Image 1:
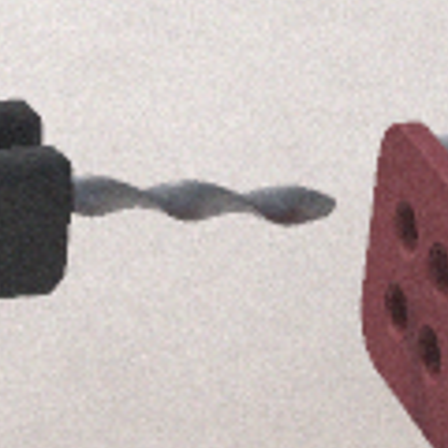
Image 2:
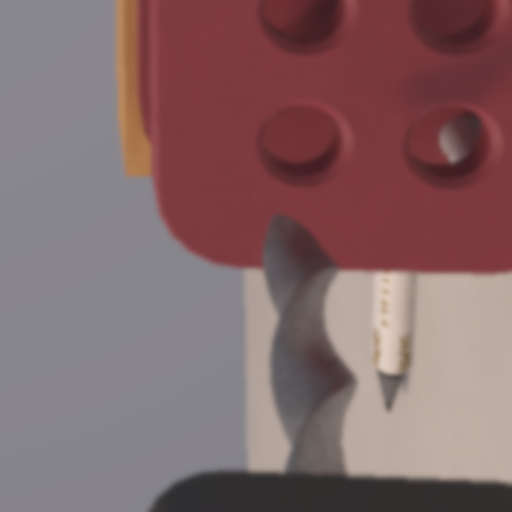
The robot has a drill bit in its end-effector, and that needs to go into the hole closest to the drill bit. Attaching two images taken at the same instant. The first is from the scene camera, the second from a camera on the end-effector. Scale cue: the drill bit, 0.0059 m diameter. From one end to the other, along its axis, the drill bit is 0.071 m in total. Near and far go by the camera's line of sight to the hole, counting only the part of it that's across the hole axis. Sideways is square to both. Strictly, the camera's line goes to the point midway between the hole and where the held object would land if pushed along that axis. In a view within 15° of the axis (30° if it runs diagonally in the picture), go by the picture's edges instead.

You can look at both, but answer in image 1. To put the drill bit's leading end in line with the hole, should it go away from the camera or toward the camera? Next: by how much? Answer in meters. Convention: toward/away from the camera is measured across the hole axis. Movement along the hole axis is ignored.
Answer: toward, 0.0018 m
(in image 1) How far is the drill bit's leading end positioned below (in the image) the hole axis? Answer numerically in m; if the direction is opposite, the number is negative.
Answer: -0.0040
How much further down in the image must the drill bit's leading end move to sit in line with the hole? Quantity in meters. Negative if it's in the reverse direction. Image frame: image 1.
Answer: +0.0040
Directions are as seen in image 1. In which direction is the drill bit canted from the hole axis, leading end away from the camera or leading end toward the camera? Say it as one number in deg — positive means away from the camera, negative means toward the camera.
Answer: +4
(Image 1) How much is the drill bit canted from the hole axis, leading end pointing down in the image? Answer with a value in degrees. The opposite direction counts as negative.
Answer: +7
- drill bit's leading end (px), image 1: (327, 207)
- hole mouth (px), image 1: (405, 229)
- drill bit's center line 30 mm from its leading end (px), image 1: (130, 197)
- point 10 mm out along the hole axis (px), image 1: (340, 235)
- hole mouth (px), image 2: (304, 144)
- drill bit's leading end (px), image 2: (297, 240)
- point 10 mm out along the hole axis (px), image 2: (328, 197)
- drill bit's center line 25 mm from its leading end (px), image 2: (319, 433)
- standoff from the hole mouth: 0.0110 m
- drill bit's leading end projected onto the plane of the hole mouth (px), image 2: (274, 179)
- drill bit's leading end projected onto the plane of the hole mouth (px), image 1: (398, 202)
